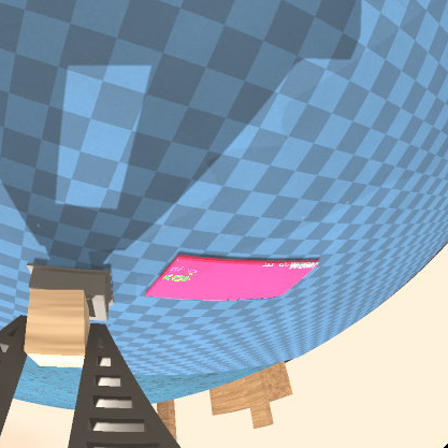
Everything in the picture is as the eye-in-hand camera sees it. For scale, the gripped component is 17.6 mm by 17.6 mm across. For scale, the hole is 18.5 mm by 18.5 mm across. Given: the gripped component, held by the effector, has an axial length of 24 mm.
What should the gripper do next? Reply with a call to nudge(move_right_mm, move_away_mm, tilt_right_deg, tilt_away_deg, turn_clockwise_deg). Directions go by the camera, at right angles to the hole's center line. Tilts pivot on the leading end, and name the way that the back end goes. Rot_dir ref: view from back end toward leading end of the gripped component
nudge(3.7, 15.1, -6, 2, 1)
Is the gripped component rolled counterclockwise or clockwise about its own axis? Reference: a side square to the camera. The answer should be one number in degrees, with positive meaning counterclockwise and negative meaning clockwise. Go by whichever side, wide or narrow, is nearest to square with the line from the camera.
11
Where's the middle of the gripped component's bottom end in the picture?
(61, 299)
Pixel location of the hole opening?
(70, 307)
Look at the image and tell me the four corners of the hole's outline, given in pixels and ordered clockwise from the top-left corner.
(42, 294), (92, 299), (95, 316), (51, 312)
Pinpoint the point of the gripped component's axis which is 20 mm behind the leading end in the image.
(59, 351)
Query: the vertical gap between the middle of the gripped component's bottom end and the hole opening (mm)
4 mm
